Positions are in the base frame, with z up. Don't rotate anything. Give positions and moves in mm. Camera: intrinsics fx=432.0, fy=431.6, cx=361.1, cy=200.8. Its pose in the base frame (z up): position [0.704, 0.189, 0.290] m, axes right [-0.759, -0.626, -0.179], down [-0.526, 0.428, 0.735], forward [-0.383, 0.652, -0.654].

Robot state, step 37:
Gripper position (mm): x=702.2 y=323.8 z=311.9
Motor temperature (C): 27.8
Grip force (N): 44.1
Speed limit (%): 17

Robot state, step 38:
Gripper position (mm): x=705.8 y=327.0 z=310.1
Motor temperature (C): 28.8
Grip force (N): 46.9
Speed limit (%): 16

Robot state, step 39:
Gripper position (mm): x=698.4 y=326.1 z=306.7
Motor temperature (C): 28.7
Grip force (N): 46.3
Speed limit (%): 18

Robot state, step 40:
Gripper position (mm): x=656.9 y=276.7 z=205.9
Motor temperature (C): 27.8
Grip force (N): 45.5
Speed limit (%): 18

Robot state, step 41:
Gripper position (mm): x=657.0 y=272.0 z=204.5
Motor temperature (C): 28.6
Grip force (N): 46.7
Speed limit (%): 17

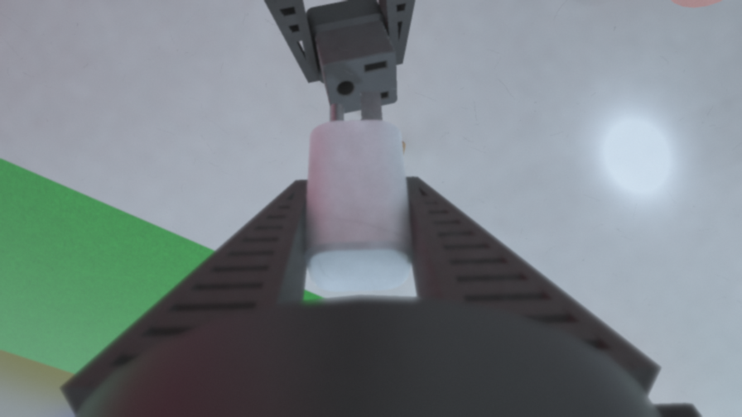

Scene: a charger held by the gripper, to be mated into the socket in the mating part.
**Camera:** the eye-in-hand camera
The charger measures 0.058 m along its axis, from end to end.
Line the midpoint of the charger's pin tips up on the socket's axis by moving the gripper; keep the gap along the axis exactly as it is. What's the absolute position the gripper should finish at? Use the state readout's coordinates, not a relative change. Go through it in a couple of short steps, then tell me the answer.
Now at x=657.0 y=272.0 z=204.5
Move by x=-3.1 y=-3.2 z=-1.8
x: 657.0 - 3.1 = 653.9
y: 272.0 - 3.2 = 268.8
z: 204.5 - 1.8 = 202.7
So: x=653.9 y=268.8 z=202.7
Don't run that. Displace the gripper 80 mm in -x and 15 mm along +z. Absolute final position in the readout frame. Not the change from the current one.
x=577.0 y=272.0 z=219.5
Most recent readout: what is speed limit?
17%
